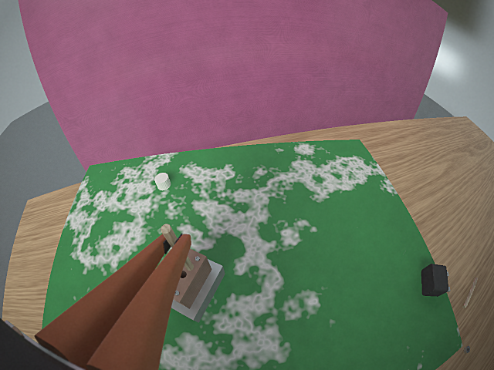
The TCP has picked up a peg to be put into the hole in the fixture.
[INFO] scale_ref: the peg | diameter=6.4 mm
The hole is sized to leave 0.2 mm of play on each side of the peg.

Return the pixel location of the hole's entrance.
[182, 274]

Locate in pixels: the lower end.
[190, 267]

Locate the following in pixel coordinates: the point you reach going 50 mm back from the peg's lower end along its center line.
[172, 239]

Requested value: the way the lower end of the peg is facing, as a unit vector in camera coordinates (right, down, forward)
[0.00, 0.67, 0.74]

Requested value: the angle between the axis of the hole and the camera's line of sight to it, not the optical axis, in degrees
24°

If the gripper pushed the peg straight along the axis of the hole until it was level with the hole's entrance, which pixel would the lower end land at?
[190, 268]

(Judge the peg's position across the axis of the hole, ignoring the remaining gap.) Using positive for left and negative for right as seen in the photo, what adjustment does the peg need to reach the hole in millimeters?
+6.1 mm

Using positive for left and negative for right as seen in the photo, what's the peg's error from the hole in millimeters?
-6.1 mm

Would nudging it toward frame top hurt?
Yes

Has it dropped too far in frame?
No

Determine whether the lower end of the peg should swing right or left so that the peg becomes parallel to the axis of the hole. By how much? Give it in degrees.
0°

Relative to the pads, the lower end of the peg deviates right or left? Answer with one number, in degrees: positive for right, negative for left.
0
